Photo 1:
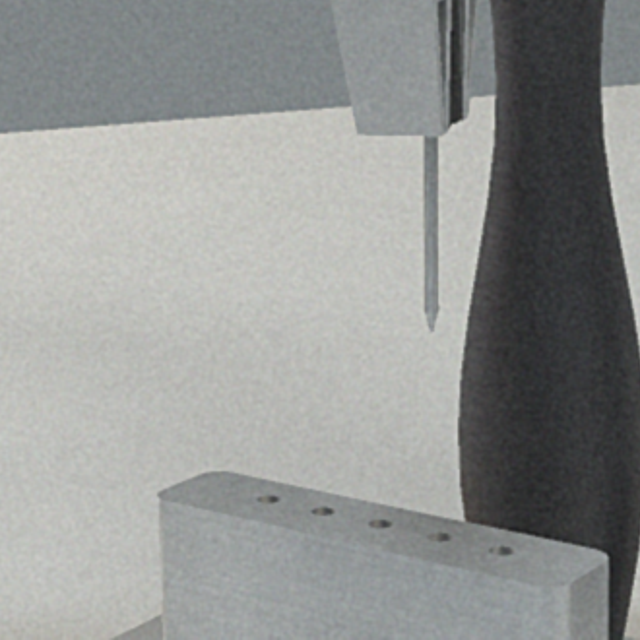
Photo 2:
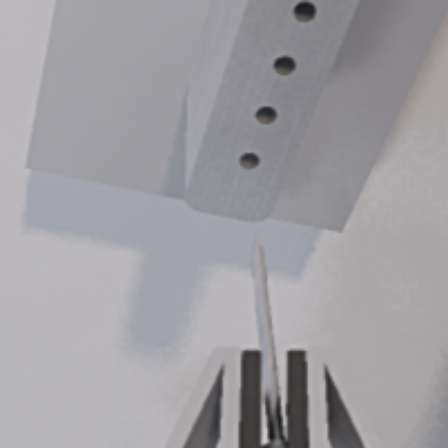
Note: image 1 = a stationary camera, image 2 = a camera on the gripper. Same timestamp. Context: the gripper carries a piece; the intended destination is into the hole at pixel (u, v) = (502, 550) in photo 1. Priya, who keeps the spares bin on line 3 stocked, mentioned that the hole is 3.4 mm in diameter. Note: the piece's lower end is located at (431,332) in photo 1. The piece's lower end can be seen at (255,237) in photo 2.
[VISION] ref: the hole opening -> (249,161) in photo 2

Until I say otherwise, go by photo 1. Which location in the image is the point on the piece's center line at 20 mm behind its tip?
(430,176)
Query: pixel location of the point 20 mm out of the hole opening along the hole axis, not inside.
(500,398)
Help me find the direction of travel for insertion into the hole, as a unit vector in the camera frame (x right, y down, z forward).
[0.04, 0.99, 0.16]
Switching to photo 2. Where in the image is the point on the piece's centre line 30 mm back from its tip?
(274,415)
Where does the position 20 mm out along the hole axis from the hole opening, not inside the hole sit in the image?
(252,245)
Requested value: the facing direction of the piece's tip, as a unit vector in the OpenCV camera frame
[-0.08, -0.69, 0.72]
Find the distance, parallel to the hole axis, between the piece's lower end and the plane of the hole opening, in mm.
28.0 mm
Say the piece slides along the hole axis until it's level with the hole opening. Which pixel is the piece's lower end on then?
(250,116)
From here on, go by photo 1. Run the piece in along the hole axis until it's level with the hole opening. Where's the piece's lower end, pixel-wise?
(435,543)
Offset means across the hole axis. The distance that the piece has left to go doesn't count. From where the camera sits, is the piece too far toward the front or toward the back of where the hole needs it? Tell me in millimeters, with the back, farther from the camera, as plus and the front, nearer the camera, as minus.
+2.5 mm
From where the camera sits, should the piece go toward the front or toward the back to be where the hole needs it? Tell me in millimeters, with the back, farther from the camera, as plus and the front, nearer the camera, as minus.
-2.5 mm
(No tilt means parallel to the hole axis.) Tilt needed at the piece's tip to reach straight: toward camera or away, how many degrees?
Away, 2°
